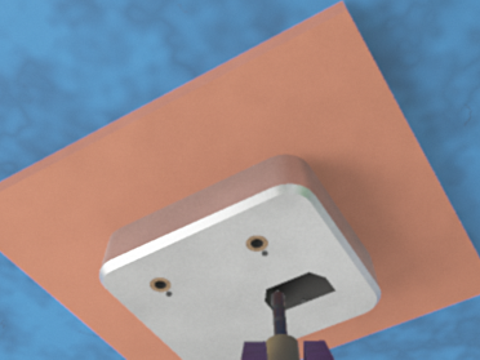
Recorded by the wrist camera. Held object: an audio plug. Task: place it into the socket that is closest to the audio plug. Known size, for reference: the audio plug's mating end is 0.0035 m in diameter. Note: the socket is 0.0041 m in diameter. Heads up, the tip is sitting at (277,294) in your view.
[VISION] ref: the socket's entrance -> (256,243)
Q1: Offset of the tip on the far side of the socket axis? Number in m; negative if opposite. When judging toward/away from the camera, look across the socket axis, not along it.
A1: 0.0004
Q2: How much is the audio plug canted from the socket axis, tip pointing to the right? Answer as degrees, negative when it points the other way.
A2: 0
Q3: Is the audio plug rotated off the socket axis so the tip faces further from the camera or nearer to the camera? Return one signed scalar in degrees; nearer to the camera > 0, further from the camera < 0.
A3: 0
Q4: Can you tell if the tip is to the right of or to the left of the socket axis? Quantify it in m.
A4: right, 0.0051 m
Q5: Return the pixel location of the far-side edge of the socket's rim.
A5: (257,248)
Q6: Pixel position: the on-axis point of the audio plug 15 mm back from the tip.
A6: (281,348)
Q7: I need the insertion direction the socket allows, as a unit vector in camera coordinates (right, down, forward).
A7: [-0.01, -0.45, 0.89]
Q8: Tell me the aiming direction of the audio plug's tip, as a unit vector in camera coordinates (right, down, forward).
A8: [-0.01, -0.45, 0.89]
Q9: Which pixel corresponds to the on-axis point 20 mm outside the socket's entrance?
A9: (259,303)
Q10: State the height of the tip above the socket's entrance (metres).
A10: 0.0172 m
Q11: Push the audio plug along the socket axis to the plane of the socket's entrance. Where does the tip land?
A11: (273,243)
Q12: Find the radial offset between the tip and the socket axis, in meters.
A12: 0.0051 m
